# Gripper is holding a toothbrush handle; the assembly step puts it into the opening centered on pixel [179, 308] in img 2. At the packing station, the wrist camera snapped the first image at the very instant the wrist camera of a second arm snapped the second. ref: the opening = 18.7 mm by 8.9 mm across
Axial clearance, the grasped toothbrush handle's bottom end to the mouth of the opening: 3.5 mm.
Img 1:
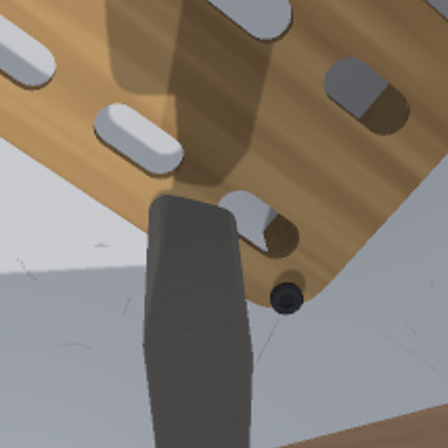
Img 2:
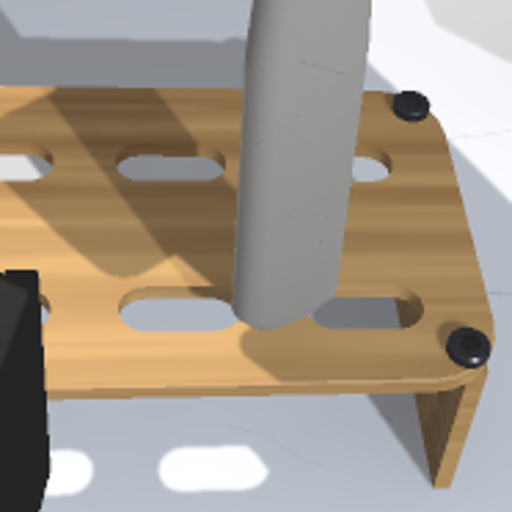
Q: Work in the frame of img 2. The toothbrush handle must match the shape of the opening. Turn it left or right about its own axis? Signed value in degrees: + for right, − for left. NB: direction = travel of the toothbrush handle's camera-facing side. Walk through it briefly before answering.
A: Across its leading end, its midline runs from x=253, y=324 to x=311, y=301
Matched to the opening, that would run from x=250, y=314 to x=315, y=311
So it's rolled about 23° right
=> -23
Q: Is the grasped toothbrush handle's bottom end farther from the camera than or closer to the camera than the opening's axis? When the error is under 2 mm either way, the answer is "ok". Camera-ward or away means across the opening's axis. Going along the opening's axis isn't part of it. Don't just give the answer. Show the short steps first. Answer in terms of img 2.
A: Img 2: leading end at x=283, y=312, opening at x=179, y=308
Img 1: leading end at x=192, y=210, opening at x=139, y=142
Let g be the gap along the axis, d the offset away from img 2's camera, and s the offset to the right in img 2
s ≈ 15.6 mm
In img 2 it looks 0.5 mm out along the axis: 0.64 g + 0.77 d - 0.04 s = 0.5
In img 1 it looks 13.0 mm out along the axis: 0.35 g - 0.63 d + 0.69 s = 13.0
Solving: g = 3.6 mm, d = -1.5 mm
=> ok
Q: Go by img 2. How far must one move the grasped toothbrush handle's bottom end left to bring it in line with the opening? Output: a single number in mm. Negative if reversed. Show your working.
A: Leading end at x=283, y=312, opening at x=179, y=308
Gap along the axis ≈ 3.5 mm
Pushed straight in, it lands at x=280, y=327
Its miss has a component of 102.4 px right
Scale that way ≈ 6.55 px/mm
Offset = 102.4 / 6.55 = 15.6 mm
=> 15.6
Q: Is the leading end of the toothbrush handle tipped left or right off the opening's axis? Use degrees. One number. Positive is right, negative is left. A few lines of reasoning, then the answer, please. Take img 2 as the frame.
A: Leading end at x=283, y=312
50 mm back along its center line: x=306, y=61
If it were straight, that would be at x=323, y=58
The difference has a component of 16.7 px left
At about 7.93 px/mm, that's 16.7 / 7.93 = 2.1 mm
Its tail end leans asin(2.1 / 50) = 2° that way, so its leading end points right
=> 2
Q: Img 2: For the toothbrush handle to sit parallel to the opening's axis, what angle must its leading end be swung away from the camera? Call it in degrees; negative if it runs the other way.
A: -1
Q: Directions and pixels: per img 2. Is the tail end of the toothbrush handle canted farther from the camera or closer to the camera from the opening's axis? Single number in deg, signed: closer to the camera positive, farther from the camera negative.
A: 1
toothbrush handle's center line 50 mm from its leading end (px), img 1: x=197, y=341
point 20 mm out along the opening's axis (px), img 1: x=141, y=184
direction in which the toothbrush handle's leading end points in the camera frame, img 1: [-0.04, -0.53, 0.85]
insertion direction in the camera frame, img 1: [-0.08, -0.54, 0.83]
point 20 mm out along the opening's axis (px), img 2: x=186, y=218
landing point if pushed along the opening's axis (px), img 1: x=191, y=202
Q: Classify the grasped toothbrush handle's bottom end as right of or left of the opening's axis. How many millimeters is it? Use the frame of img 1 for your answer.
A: right, 8.7 mm
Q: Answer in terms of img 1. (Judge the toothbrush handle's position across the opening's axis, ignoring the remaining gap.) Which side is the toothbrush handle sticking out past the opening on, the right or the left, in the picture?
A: right
